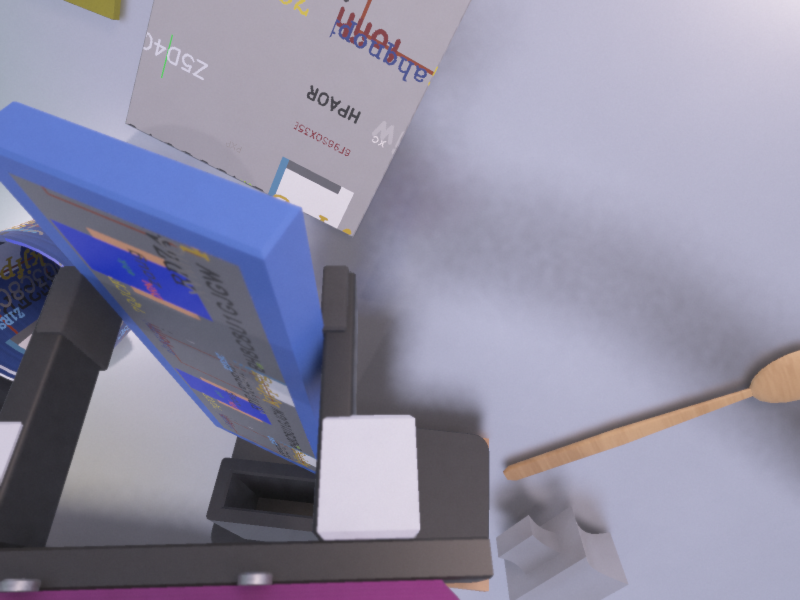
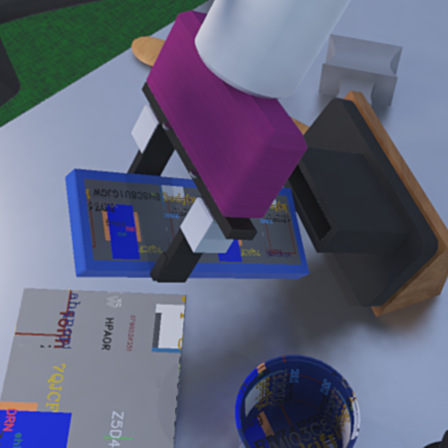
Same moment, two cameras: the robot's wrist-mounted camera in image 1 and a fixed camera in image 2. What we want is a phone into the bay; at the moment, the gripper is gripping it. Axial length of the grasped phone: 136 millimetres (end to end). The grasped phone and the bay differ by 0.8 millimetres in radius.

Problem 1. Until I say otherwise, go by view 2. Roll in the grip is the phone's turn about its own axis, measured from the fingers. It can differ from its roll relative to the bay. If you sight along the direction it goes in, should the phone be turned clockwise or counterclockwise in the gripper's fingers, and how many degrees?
Counterclockwise, 25 degrees
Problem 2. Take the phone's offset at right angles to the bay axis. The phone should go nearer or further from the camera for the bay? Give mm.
Nearer, 6.5 mm.
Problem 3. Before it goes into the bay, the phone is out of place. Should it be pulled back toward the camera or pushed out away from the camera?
Pulled back
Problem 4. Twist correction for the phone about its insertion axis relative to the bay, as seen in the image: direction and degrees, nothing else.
counterclockwise 18°
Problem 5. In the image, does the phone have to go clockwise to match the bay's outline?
No.
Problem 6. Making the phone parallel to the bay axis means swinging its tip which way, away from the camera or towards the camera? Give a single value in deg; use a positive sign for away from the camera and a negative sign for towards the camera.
0
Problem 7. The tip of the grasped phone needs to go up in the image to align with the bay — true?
yes
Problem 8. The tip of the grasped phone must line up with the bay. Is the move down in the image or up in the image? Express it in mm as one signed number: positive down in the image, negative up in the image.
-20.0
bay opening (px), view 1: [300, 497]
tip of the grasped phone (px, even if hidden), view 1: [281, 442]
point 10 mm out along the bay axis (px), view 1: [296, 491]
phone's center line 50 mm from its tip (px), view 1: [253, 393]
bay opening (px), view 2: [305, 197]
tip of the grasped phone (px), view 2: [295, 233]
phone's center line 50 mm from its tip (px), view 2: [223, 229]
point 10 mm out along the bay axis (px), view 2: [291, 196]
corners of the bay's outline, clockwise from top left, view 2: [292, 156], [330, 228], [318, 241], [282, 169]
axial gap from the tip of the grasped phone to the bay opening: 0.3 mm
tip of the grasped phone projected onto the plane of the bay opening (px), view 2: [295, 233]
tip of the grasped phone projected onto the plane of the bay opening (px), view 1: [281, 442]
